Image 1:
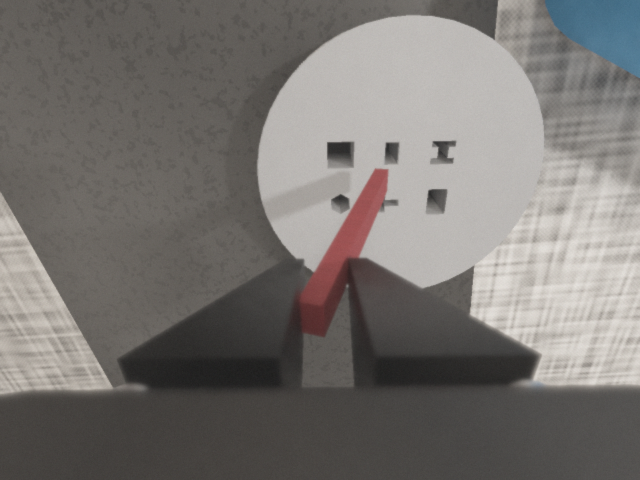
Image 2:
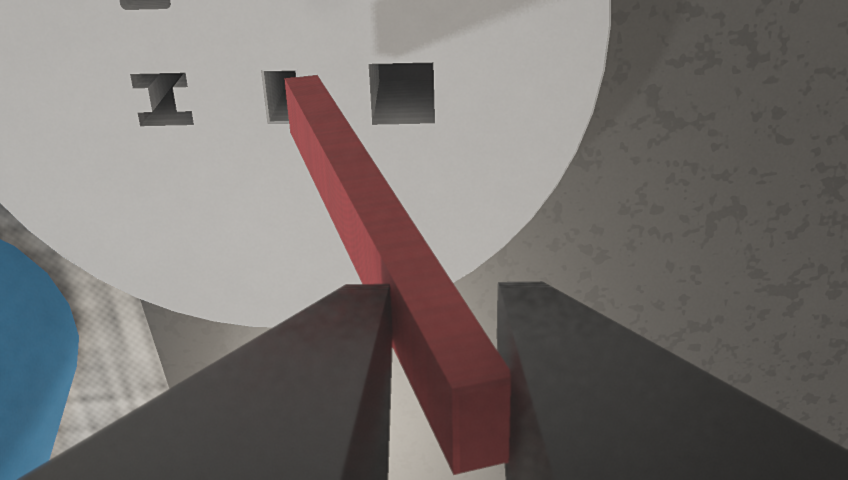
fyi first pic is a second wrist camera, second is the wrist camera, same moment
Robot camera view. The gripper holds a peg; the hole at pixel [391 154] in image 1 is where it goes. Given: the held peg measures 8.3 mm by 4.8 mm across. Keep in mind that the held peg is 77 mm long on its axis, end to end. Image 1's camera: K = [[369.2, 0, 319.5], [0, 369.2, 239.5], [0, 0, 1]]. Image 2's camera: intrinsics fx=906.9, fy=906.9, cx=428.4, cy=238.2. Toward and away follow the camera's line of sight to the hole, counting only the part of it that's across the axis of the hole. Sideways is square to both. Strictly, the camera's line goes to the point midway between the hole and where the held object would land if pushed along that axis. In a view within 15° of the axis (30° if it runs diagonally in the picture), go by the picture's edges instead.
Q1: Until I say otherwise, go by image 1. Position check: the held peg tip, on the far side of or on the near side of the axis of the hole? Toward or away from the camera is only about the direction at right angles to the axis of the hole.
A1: far side
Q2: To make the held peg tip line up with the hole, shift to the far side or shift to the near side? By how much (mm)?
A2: 1.3 mm to the near side
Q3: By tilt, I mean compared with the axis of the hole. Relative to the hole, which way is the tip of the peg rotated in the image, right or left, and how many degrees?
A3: Right, 16 degrees
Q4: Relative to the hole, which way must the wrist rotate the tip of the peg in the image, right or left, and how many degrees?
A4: Left, 16 degrees
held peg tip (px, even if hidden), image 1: (381, 179)
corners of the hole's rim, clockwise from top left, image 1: (385, 142), (399, 142), (397, 164), (384, 165)
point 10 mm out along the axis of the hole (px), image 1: (396, 161)
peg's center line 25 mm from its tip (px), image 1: (367, 207)
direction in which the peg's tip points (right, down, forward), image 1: [0.31, -0.47, 0.83]
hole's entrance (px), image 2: (282, 97)
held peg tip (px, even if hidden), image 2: (303, 103)
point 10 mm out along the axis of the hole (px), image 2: (272, 119)
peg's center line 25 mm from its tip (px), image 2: (339, 167)
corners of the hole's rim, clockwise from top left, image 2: (263, 71), (295, 71), (300, 121), (269, 122)
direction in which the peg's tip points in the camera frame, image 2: [-0.29, -0.44, 0.85]
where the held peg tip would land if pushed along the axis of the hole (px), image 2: (315, 68)
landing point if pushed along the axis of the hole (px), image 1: (375, 166)
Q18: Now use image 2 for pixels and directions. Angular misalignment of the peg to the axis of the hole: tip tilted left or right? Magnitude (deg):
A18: 15 deg left
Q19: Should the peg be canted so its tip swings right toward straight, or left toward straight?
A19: Right
